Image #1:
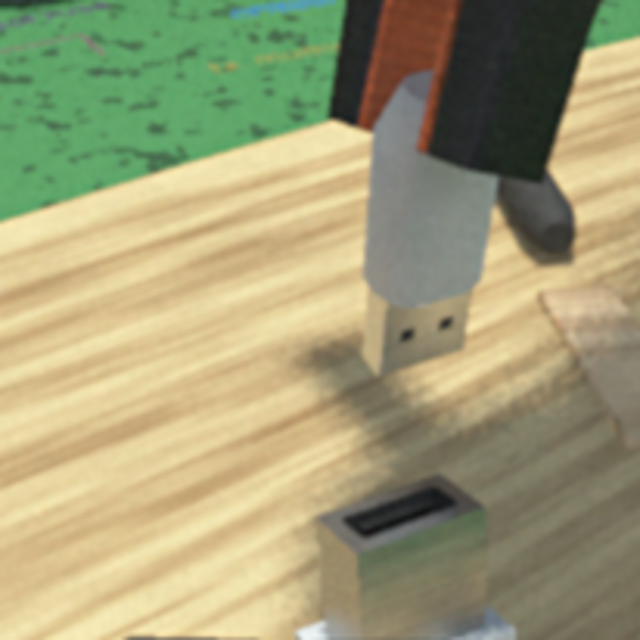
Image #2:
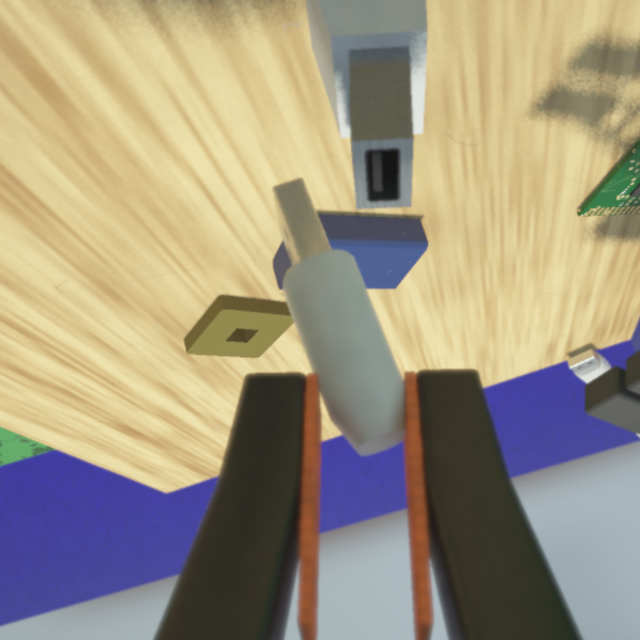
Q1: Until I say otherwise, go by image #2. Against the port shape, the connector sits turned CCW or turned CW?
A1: CW
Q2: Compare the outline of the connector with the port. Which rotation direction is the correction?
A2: Counterclockwise
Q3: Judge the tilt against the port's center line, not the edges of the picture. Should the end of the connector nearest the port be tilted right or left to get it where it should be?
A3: right
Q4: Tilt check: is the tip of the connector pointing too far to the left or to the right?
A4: left
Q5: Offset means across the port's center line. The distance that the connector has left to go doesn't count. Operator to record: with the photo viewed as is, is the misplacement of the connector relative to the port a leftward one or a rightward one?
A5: Leftward
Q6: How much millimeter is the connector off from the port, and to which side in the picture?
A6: 14 mm to the left
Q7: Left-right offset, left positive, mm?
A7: 14 mm
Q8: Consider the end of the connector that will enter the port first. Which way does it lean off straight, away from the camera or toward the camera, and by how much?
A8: Toward the camera, 2°
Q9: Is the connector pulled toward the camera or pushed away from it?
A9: pulled
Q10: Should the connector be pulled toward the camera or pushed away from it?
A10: pushed
